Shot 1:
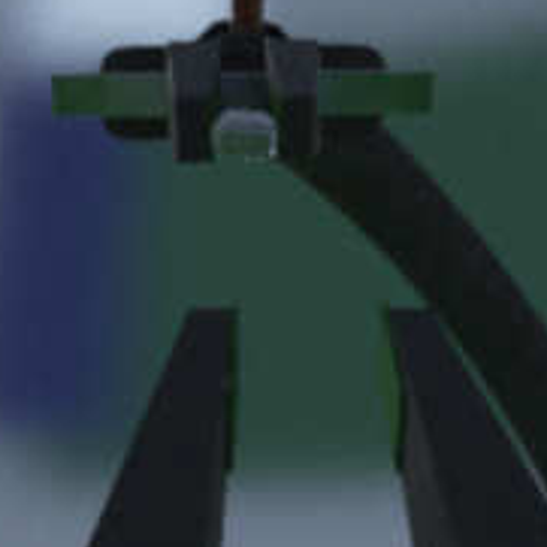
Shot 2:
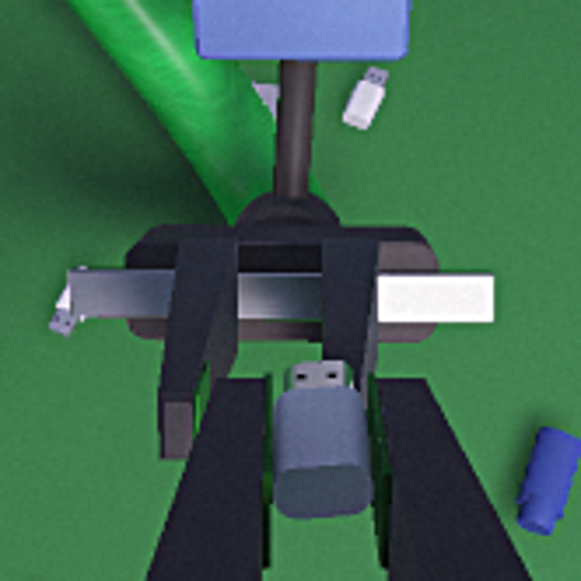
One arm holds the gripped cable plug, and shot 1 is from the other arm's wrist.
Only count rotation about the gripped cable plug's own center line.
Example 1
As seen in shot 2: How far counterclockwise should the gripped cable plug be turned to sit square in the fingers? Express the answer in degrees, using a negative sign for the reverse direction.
-6
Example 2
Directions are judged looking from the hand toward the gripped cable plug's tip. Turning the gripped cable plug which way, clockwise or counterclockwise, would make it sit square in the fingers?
clockwise
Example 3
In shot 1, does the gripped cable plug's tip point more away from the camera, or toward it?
toward
